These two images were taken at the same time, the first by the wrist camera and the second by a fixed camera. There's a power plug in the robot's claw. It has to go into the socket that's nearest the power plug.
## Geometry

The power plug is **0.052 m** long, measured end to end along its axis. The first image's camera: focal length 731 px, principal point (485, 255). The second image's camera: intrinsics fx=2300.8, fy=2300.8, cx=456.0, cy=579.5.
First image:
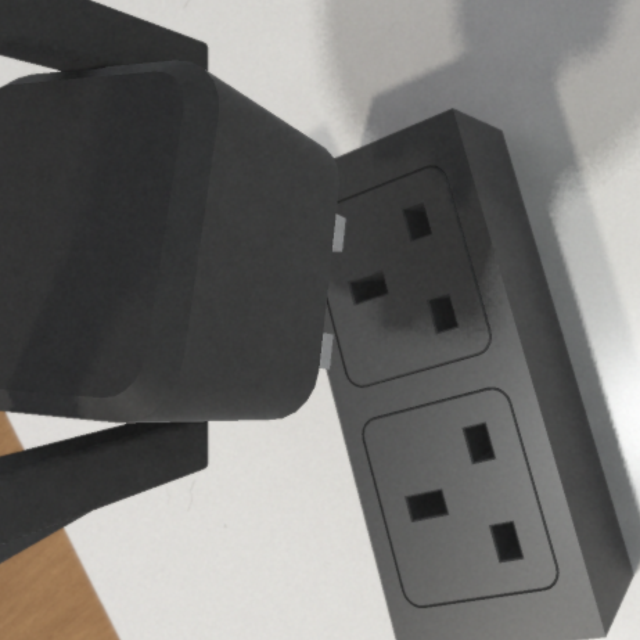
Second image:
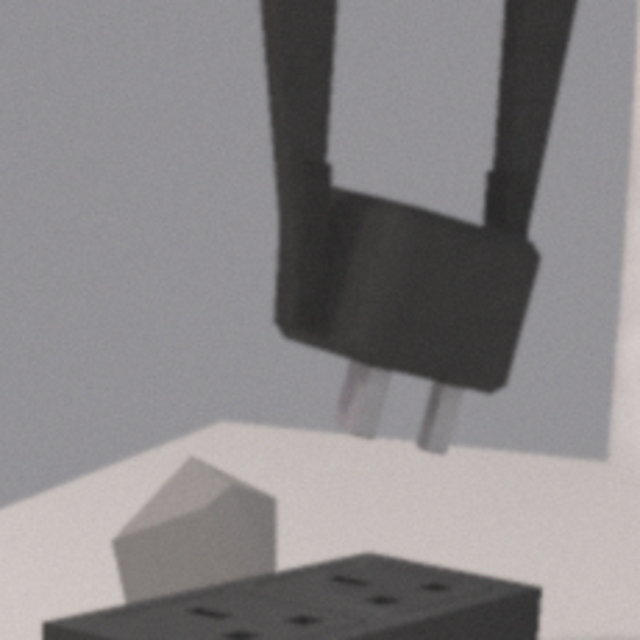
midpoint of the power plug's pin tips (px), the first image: (286, 291)
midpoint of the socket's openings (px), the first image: (394, 278)
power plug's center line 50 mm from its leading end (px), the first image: (65, 232)
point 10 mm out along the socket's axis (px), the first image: (372, 280)
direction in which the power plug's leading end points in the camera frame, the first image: [0.31, 0.20, 0.93]
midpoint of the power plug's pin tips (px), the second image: (369, 435)
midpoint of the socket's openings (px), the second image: (376, 586)
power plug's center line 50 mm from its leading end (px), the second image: (426, 222)
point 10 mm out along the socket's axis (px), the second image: (379, 544)
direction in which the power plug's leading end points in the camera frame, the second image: [-0.26, 0.96, 0.12]
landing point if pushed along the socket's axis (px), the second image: (359, 583)
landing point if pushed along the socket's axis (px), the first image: (378, 284)
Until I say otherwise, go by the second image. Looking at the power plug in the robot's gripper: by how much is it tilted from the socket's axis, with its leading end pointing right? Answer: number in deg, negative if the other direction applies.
-11.1
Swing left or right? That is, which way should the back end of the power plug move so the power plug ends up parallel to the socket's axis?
left
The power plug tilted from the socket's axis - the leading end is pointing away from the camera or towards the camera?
towards
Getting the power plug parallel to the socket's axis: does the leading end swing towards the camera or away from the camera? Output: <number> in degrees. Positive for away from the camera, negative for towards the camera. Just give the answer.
4.5
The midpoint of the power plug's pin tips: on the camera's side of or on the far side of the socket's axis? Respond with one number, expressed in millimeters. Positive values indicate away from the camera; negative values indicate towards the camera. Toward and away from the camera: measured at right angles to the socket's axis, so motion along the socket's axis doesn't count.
2.5
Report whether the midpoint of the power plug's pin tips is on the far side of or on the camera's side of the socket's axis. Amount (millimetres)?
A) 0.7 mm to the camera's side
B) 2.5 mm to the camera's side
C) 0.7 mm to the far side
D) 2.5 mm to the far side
D
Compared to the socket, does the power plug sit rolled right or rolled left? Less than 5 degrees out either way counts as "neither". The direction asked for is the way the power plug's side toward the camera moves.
left
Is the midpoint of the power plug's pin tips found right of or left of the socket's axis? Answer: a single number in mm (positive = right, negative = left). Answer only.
-3.9
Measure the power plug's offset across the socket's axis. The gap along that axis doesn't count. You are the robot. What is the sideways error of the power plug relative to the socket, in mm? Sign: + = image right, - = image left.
-3.9 mm
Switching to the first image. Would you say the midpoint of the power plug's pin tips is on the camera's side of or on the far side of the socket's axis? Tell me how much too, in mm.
far side, 4.5 mm
